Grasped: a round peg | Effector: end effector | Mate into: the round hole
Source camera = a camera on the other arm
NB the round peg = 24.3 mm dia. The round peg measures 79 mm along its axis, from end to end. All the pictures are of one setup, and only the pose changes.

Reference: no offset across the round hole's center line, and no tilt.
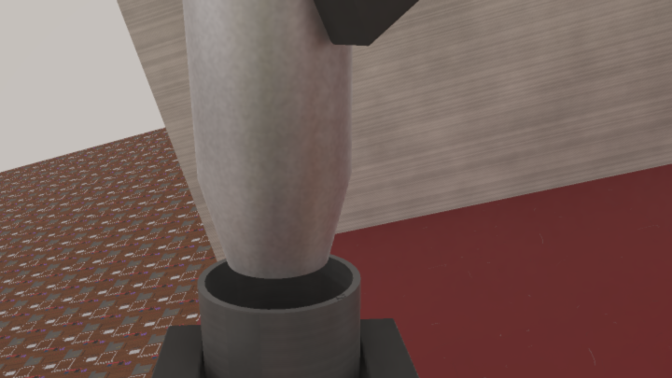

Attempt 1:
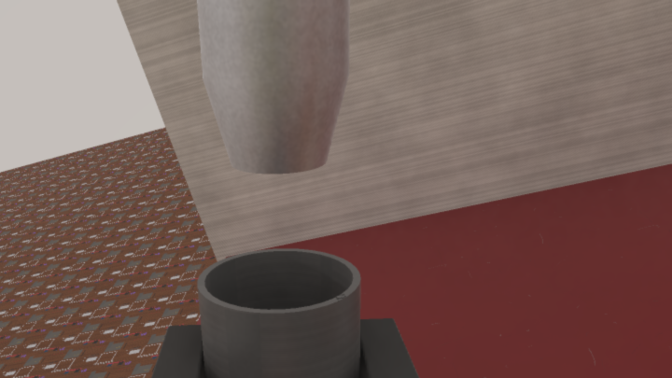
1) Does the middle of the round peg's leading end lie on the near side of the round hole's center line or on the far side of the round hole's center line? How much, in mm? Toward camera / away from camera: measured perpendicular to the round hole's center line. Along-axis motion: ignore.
11.7 mm to the far side
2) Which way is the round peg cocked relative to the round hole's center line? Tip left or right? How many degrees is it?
0°
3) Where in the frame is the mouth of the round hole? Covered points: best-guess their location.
(278, 277)
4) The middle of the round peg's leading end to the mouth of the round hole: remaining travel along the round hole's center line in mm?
16.9 mm

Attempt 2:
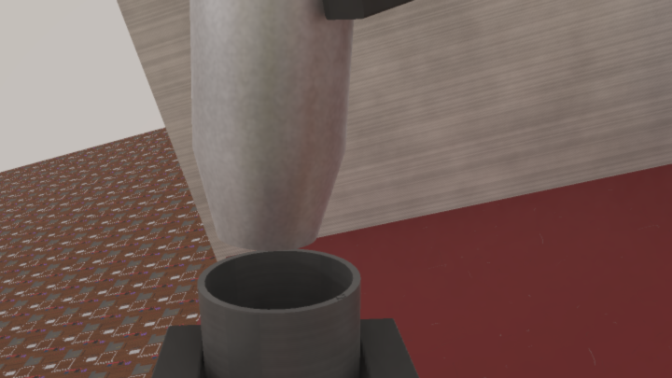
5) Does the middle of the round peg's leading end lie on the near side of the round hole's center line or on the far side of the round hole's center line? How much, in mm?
2.0 mm to the far side
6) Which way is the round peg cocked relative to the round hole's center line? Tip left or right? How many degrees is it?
4° left
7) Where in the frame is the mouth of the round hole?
(278, 277)
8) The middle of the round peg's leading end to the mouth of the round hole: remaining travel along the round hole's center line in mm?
7.0 mm

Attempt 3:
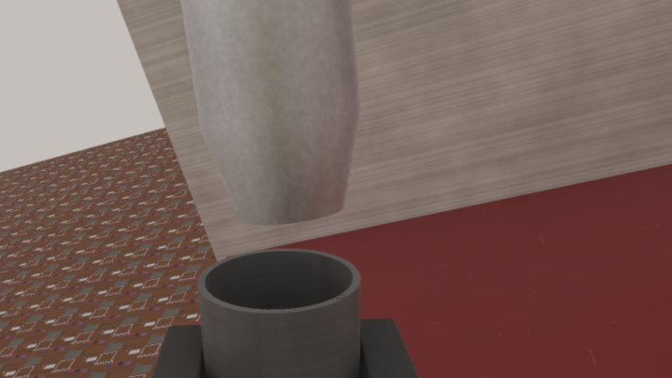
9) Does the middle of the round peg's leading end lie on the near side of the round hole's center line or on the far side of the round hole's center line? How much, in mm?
3.2 mm to the near side
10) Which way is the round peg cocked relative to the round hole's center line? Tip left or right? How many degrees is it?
5° right
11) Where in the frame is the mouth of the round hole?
(278, 277)
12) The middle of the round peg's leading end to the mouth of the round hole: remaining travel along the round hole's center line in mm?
12.4 mm

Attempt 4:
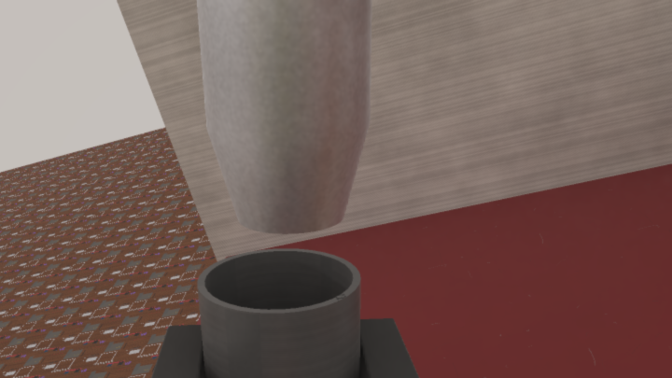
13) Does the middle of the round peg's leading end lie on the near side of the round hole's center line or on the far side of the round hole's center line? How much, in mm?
3.0 mm to the near side
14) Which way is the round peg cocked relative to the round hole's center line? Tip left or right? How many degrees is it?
0°
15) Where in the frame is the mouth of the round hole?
(278, 277)
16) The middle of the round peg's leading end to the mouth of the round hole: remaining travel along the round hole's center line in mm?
11.6 mm

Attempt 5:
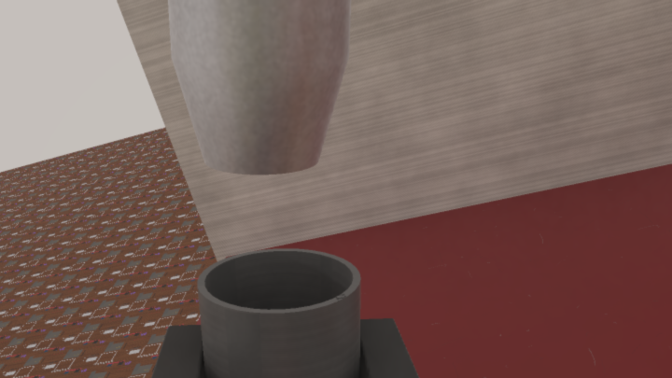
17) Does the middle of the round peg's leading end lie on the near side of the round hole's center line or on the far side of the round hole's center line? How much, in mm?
7.1 mm to the near side
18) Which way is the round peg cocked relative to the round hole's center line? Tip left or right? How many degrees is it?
2° left
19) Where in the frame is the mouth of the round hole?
(278, 277)
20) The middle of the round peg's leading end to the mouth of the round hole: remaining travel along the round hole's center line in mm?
21.8 mm

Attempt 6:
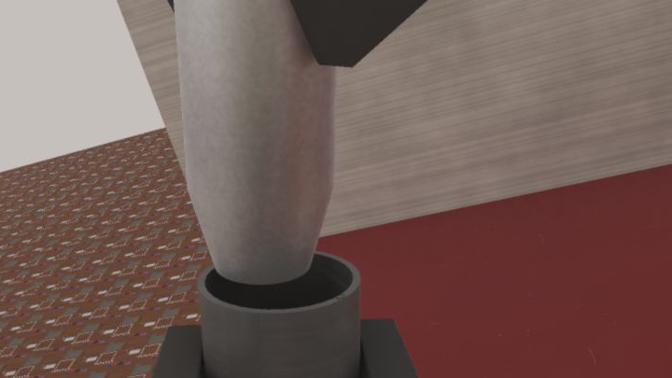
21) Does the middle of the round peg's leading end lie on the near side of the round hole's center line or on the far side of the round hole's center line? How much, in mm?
5.1 mm to the far side
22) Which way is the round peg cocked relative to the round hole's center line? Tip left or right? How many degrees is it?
1° left
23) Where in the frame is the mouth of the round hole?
(278, 277)
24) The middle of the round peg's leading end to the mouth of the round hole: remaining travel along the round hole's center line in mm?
0.5 mm

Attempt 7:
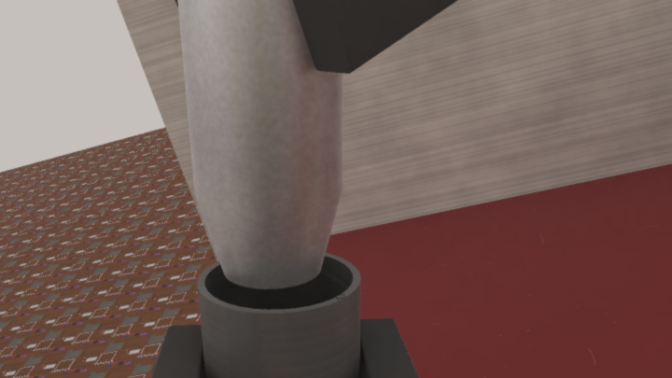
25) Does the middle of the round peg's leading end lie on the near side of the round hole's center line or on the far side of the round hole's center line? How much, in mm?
3.3 mm to the far side
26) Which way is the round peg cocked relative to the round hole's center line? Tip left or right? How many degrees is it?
0°
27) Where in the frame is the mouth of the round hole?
(278, 277)
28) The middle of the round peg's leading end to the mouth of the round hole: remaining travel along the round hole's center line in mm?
0.1 mm
